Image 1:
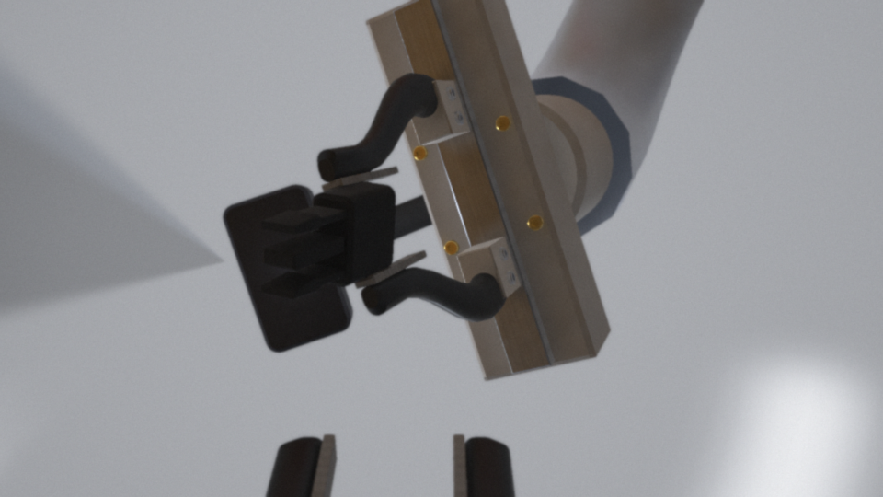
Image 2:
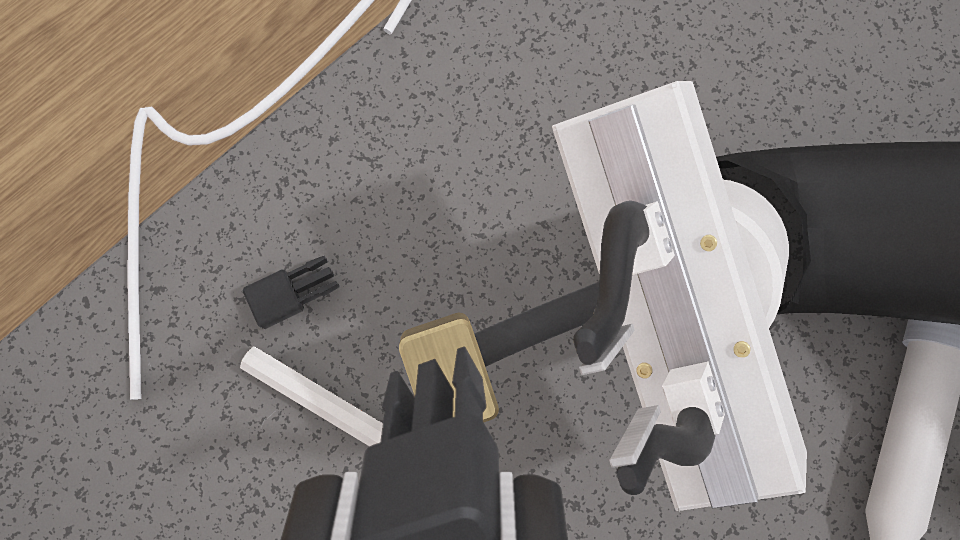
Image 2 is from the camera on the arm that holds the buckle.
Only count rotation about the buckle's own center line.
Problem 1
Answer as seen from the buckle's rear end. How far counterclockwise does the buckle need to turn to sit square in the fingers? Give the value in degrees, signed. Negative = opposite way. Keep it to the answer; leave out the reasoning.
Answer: -24

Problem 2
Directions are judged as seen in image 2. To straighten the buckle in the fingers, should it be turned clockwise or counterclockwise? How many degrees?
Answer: clockwise, 24 degrees

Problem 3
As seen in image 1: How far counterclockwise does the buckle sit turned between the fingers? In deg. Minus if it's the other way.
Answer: -24

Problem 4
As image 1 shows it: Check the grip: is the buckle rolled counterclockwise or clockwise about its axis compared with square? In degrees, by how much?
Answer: clockwise, 24 degrees
